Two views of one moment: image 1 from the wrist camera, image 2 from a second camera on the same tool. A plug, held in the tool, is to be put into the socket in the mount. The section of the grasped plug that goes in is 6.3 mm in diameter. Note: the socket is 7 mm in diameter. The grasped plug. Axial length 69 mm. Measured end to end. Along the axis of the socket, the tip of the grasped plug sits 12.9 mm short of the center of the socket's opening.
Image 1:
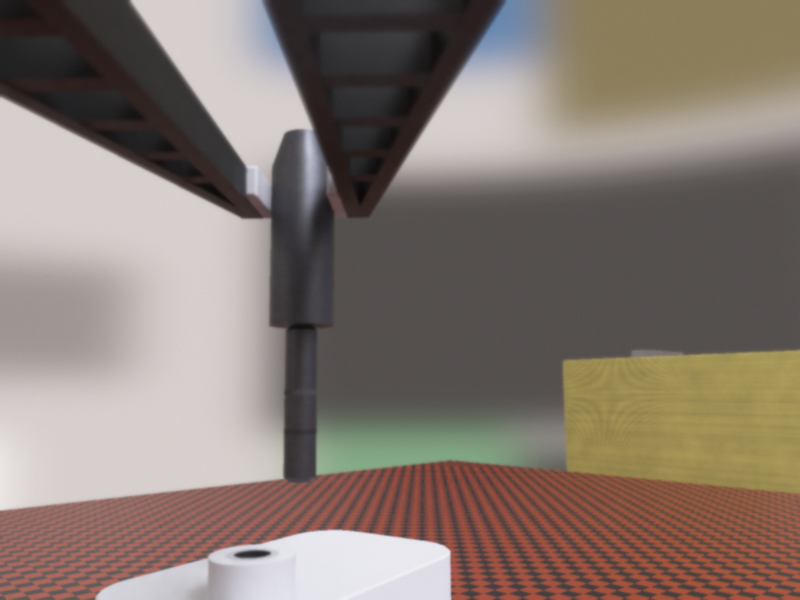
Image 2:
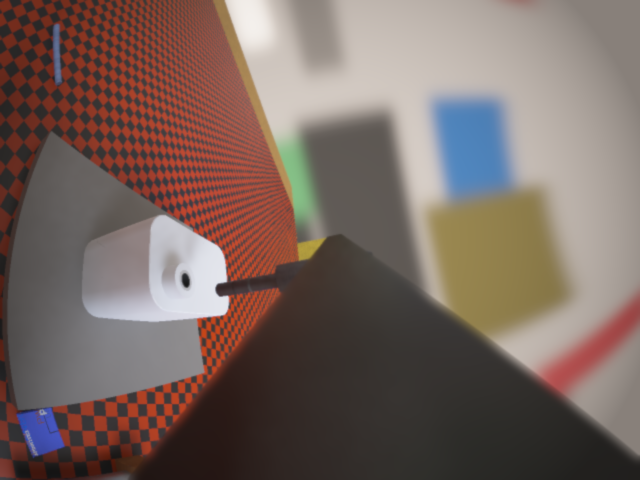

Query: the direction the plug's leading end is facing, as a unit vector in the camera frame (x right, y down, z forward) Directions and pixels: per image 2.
[-0.98, 0.20, 0.06]
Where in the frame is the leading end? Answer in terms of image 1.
x=299, y=481
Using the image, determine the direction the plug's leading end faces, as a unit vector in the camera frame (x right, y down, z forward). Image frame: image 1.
[0.01, 0.99, -0.13]
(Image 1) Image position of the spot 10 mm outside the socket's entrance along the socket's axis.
x=253, y=499
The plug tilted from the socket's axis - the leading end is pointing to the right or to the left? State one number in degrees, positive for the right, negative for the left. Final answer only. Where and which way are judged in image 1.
0
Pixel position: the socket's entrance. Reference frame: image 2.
x=185, y=280
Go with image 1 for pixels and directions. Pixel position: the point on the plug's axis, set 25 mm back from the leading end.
x=301, y=351
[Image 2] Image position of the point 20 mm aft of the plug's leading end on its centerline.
x=257, y=283
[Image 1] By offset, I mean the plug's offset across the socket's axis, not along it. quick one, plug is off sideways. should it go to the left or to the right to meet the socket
to the left
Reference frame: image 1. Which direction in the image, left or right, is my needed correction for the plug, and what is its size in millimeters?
Left, 8.5 mm
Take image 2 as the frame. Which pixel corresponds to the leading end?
x=217, y=290
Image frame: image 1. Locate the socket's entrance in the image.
x=252, y=554
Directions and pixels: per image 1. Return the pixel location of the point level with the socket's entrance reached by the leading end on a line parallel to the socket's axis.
x=298, y=550
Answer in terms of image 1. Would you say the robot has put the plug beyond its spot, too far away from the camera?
Yes
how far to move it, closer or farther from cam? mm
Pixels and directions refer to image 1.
closer, 1.1 mm
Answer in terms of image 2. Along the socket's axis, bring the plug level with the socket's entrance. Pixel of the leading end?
x=194, y=293
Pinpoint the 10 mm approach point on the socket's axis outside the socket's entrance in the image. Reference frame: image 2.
x=203, y=277
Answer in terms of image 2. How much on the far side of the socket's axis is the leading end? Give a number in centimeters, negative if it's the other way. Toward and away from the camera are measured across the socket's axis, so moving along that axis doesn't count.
0.53
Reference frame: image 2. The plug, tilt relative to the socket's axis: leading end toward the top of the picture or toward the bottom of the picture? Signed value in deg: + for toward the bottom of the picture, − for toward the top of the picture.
0
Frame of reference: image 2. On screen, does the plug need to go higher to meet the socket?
Yes
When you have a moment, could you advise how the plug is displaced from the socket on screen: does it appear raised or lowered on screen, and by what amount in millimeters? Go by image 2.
Lowered, 6.8 mm
